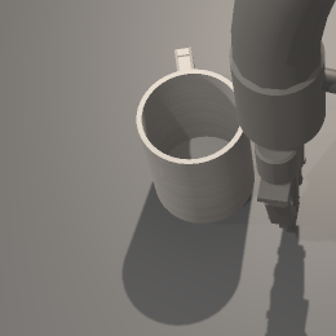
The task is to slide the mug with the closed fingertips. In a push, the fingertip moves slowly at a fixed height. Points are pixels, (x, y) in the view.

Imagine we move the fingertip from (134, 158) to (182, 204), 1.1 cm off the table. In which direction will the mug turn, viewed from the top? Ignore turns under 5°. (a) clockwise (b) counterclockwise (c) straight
b
